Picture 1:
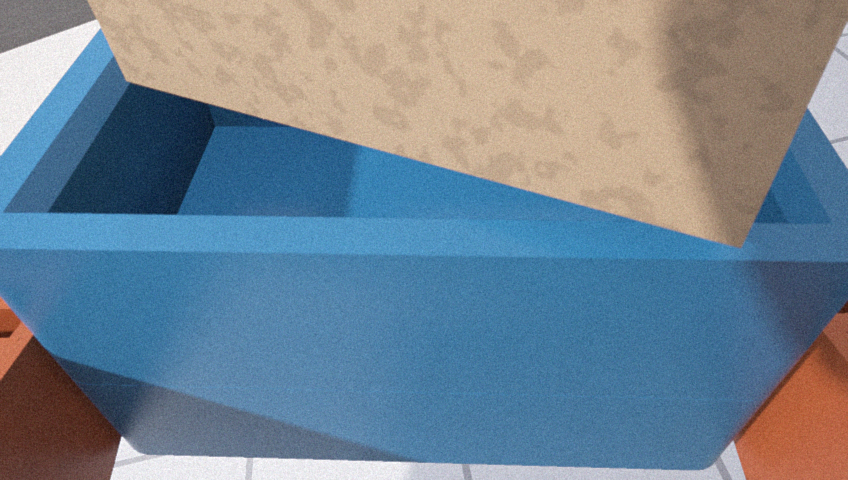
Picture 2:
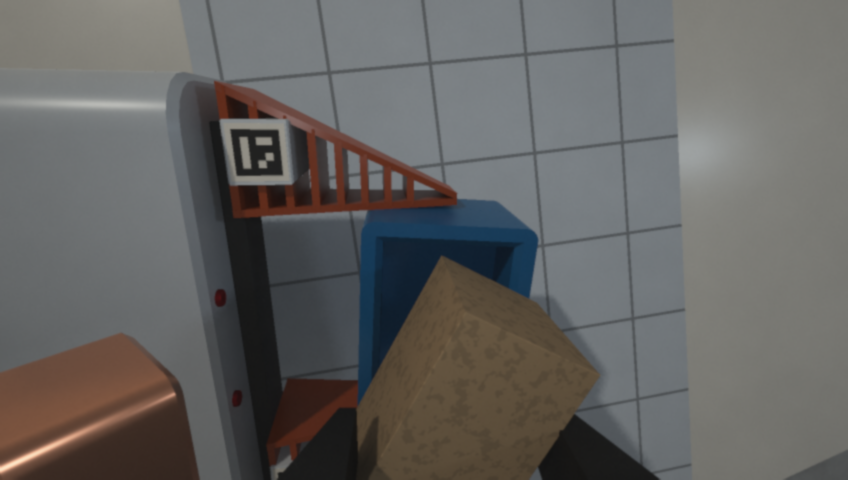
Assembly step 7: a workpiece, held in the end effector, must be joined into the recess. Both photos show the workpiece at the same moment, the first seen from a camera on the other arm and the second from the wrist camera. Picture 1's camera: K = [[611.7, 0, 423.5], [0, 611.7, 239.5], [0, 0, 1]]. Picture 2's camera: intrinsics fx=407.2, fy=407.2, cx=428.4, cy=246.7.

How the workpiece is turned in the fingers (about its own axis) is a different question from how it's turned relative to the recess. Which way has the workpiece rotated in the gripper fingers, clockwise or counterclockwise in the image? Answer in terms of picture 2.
Clockwise
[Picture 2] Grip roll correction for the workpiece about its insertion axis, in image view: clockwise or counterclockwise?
counterclockwise
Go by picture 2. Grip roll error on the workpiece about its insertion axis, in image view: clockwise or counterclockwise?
clockwise
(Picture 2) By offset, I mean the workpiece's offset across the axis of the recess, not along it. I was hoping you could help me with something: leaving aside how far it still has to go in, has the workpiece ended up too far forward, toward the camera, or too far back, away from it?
back
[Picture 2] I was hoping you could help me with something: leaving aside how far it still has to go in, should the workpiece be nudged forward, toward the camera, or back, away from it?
forward
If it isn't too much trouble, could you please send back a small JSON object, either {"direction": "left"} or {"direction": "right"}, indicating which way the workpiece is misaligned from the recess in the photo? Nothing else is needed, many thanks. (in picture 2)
{"direction": "left"}
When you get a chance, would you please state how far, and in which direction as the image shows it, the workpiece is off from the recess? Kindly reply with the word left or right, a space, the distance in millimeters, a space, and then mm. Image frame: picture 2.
left 1 mm
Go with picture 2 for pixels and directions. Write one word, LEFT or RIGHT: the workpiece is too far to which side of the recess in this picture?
LEFT
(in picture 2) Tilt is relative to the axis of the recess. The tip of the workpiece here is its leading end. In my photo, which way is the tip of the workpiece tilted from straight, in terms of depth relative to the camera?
Away from the camera
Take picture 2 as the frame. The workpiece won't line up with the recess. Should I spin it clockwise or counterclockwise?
Spin it 24° counterclockwise.
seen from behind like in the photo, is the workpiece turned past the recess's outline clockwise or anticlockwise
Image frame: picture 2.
clockwise
